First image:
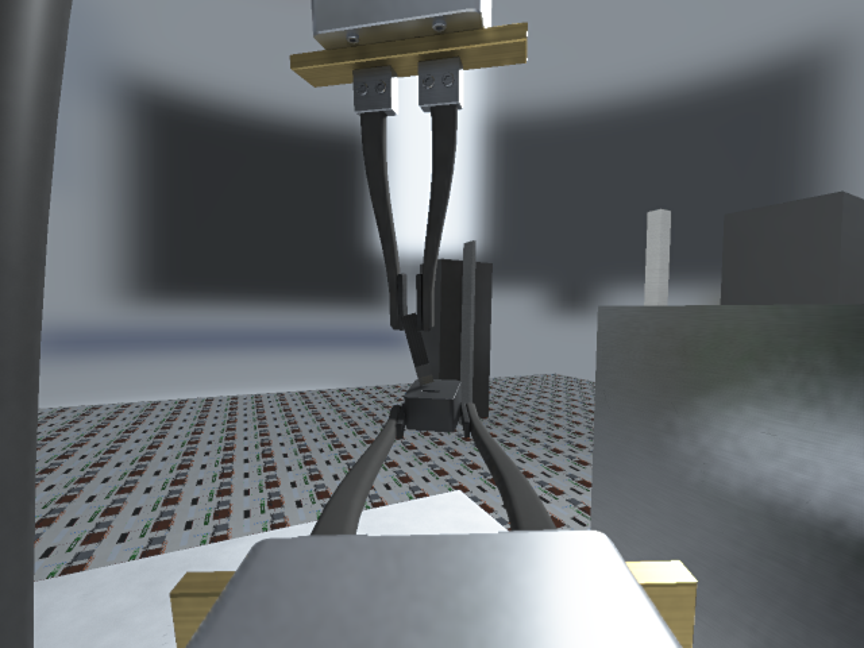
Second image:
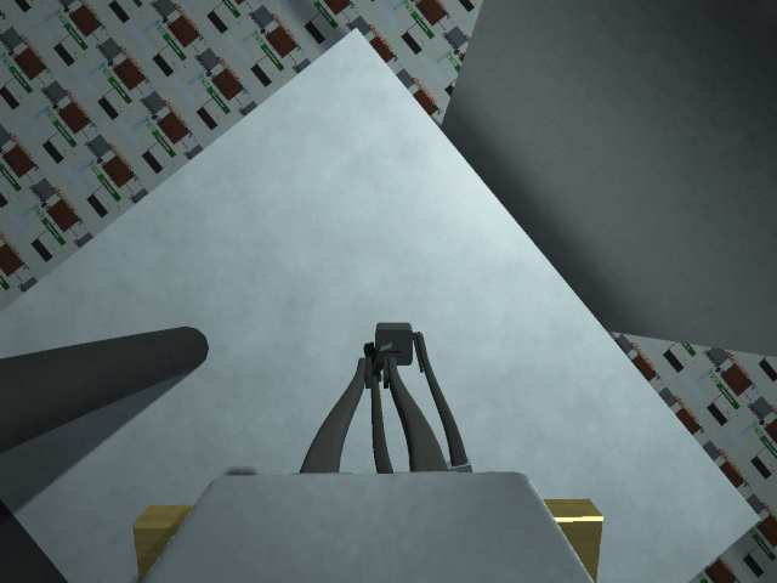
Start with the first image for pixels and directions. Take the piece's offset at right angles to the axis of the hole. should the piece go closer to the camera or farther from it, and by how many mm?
closer to the camera, 7.6 mm
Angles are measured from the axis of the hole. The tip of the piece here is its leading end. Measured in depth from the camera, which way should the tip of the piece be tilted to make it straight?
Toward the camera
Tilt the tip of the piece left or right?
Left
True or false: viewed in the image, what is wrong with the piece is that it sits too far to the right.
False
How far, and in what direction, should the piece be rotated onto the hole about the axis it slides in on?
22 degrees clockwise
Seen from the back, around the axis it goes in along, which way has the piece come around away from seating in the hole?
Counterclockwise
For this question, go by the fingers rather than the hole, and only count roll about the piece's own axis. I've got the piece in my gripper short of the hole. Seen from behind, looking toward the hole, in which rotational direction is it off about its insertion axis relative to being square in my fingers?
Counter-clockwise
